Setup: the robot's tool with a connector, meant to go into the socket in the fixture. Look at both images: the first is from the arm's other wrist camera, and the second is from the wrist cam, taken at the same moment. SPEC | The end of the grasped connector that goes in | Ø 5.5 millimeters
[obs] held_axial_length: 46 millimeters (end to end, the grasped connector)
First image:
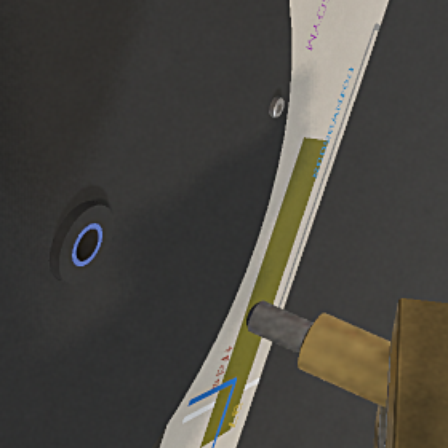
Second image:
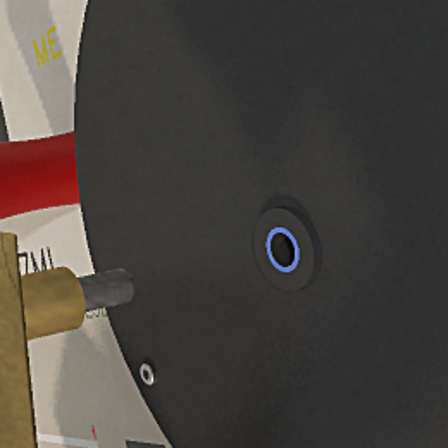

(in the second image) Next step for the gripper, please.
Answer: It's lined up and straight, so guide it straight in.
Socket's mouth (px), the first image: (87, 244)
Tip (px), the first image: (252, 314)
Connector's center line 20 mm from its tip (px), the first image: (363, 363)
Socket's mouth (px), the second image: (282, 249)
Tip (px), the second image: (127, 284)
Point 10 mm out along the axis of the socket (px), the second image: (235, 259)
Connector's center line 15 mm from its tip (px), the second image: (45, 302)
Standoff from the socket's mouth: 31.1 mm
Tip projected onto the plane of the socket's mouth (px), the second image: (282, 250)
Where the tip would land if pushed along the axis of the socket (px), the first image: (86, 244)
